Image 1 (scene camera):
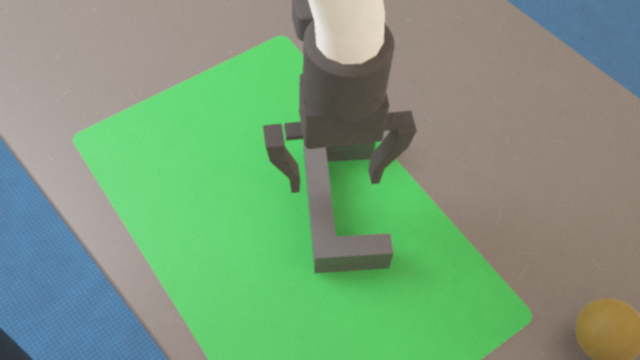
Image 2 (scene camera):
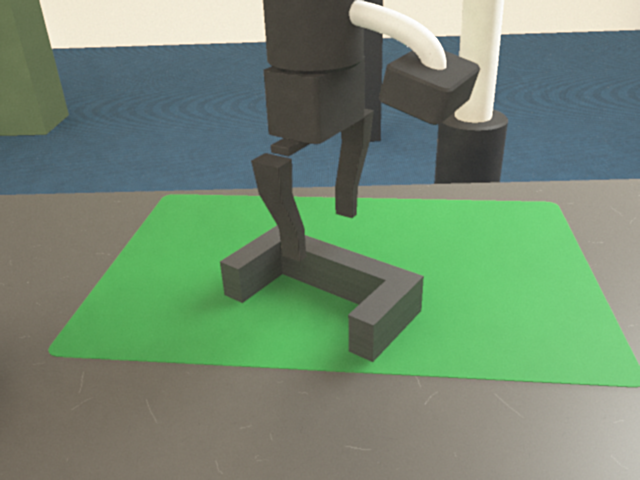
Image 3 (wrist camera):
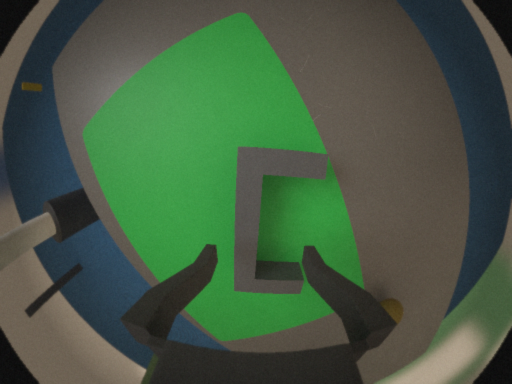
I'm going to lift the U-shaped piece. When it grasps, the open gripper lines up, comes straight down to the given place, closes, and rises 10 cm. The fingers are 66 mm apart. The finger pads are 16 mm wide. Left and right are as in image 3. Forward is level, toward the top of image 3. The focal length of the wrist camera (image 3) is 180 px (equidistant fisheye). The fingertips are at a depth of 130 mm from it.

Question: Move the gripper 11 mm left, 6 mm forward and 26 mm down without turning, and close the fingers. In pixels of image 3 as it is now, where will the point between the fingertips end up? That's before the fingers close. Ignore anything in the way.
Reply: [247, 232]

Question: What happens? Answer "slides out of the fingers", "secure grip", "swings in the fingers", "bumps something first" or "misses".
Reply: secure grip

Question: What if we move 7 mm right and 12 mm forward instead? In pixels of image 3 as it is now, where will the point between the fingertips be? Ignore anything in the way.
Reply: [269, 241]

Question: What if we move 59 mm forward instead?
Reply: [260, 178]

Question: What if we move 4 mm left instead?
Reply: [254, 255]

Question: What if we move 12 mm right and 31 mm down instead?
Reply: [273, 236]

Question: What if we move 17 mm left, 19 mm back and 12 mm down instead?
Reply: [240, 264]

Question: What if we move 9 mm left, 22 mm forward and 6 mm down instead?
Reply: [248, 225]

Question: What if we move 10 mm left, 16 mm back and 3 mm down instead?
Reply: [247, 269]

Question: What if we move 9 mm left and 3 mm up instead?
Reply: [248, 257]
